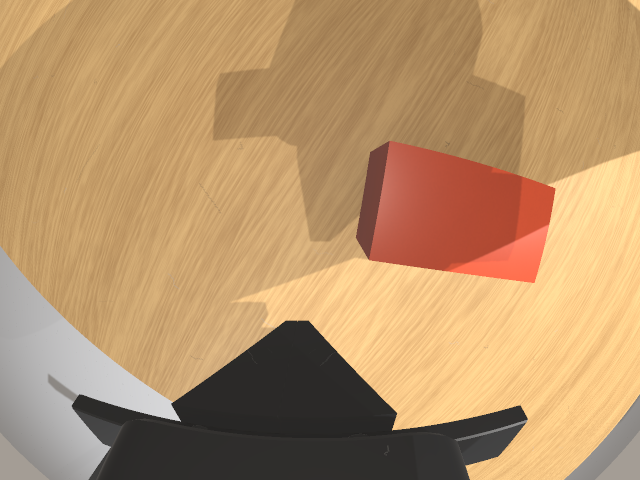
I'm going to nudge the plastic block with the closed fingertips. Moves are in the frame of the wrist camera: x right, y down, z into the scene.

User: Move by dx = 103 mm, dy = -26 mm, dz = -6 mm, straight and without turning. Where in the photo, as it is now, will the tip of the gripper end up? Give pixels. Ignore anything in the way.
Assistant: [535, 257]

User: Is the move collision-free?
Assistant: No
